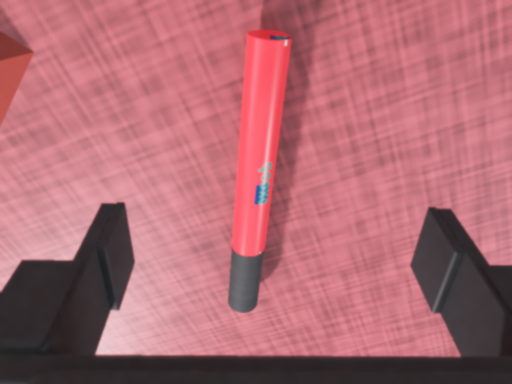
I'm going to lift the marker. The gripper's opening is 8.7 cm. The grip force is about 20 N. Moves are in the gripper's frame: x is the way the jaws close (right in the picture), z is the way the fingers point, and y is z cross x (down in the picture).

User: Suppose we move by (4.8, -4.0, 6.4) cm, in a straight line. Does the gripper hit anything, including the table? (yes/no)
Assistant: yes

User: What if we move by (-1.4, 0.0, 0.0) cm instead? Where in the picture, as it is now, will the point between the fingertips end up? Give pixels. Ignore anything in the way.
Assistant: (230, 234)
